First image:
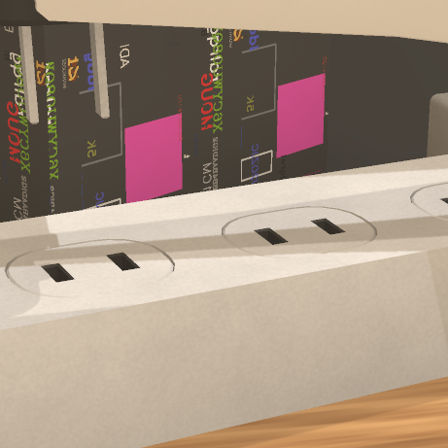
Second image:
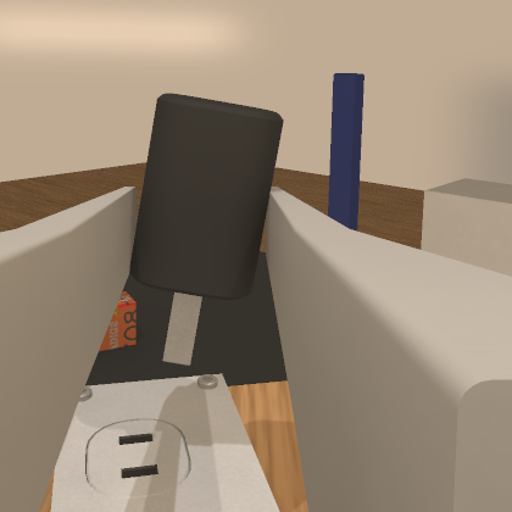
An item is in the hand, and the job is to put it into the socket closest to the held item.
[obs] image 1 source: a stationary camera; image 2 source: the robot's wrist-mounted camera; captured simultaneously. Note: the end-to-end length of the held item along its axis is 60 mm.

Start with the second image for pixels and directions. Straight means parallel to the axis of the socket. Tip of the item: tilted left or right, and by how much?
Left by 9.1°

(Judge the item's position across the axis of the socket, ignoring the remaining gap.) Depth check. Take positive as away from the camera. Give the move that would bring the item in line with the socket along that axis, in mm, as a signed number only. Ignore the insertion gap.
-0.8

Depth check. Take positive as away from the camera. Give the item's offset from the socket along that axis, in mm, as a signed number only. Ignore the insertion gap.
+0.8

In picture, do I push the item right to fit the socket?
No

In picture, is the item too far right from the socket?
Yes

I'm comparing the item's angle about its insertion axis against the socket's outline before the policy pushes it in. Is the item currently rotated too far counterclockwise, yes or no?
No.
